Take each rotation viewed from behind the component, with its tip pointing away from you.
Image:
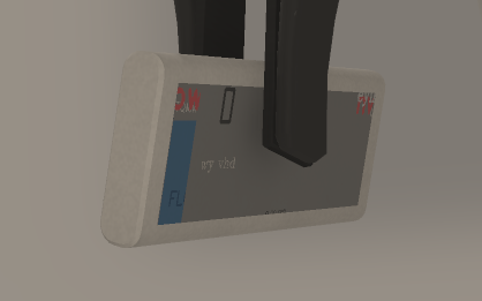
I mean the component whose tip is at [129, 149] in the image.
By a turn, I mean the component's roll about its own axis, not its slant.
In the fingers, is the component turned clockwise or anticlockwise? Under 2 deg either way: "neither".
Anticlockwise
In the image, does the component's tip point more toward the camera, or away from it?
Toward
